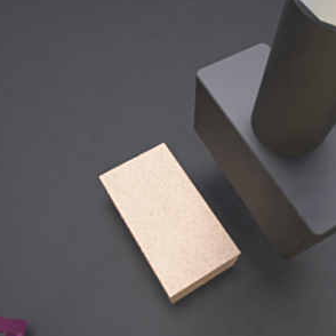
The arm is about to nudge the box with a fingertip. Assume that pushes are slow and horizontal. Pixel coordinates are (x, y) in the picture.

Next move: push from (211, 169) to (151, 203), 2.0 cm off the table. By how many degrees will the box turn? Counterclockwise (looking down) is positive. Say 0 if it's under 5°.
26
